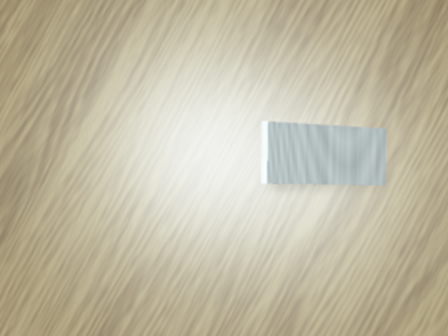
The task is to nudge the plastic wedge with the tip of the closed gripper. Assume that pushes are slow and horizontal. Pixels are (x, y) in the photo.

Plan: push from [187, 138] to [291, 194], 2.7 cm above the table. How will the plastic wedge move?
It slides, and turns counterclockwise by about 30° (seen from above).
